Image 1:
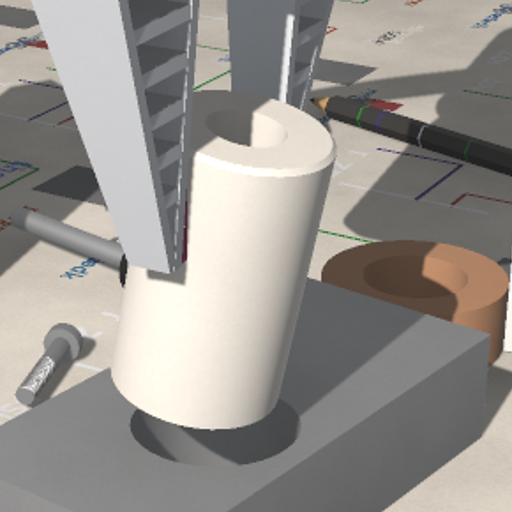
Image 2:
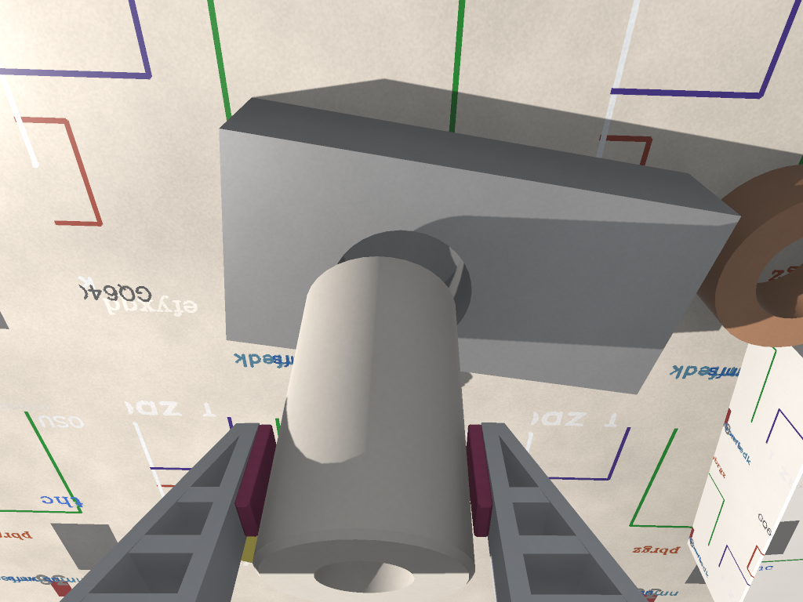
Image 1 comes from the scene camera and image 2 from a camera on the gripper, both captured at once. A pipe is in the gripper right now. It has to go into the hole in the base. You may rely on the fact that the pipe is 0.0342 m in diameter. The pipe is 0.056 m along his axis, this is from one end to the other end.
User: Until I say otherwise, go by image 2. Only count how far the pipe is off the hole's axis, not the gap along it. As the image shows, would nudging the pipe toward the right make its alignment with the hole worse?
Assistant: No
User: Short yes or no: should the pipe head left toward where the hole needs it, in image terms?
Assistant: No
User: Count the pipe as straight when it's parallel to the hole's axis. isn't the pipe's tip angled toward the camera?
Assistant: yes
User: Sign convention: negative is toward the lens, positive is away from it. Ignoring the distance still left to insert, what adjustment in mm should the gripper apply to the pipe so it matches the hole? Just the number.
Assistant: 2
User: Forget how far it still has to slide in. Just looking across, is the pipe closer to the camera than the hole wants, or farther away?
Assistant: closer
